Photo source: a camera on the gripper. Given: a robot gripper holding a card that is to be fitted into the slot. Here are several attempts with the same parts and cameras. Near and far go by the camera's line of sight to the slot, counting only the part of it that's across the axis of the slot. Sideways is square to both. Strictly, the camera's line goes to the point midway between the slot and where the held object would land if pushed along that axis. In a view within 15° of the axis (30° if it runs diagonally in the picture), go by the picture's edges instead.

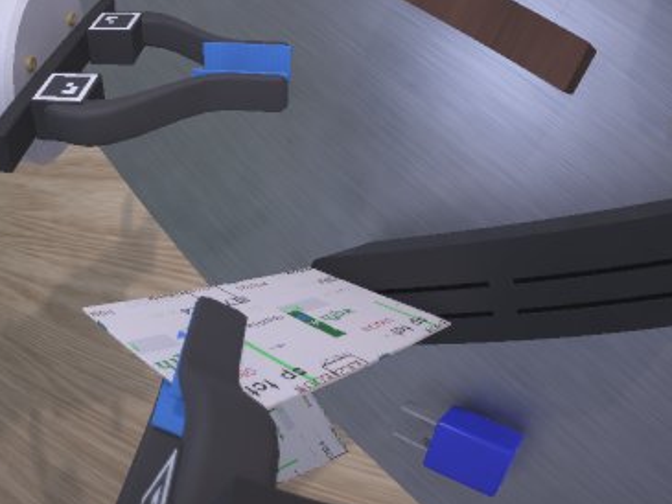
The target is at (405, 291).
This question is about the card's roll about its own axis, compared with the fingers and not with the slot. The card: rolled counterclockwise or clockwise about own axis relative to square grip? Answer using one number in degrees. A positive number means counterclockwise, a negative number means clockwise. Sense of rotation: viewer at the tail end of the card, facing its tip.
25
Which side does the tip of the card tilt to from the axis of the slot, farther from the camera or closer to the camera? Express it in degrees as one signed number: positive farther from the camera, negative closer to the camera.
-3

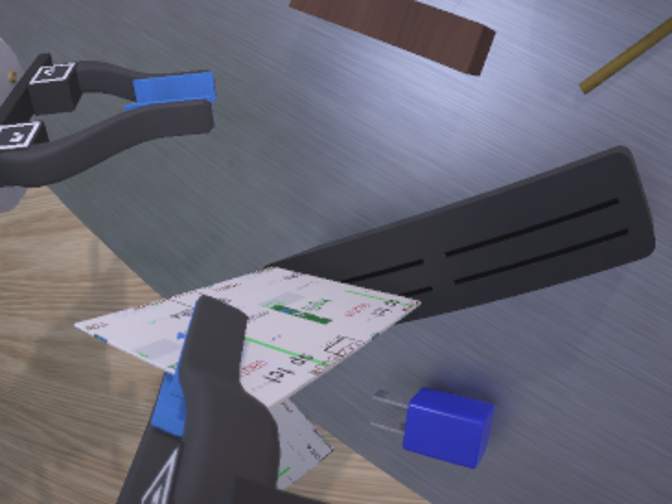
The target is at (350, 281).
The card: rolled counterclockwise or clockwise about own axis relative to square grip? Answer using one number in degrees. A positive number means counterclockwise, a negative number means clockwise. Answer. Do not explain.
30
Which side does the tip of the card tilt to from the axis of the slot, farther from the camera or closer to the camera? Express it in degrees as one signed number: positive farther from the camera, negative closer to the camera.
4

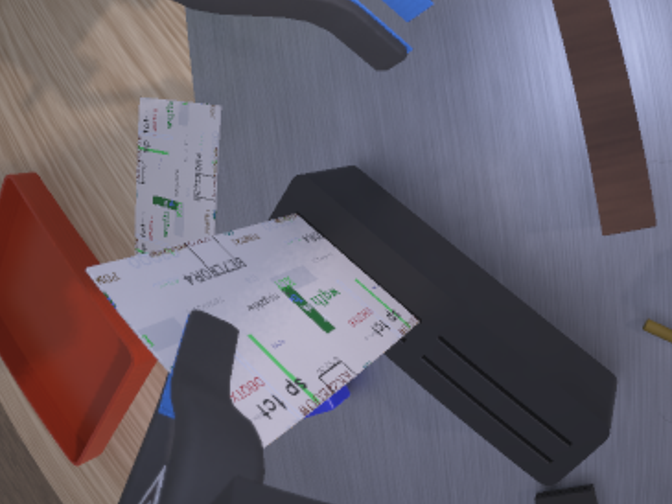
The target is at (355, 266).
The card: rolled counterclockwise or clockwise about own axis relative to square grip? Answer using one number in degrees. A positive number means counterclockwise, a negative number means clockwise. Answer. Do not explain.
0
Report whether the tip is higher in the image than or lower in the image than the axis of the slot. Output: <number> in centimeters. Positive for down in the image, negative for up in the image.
0.00
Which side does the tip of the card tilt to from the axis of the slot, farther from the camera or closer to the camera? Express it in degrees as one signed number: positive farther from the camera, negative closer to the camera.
0
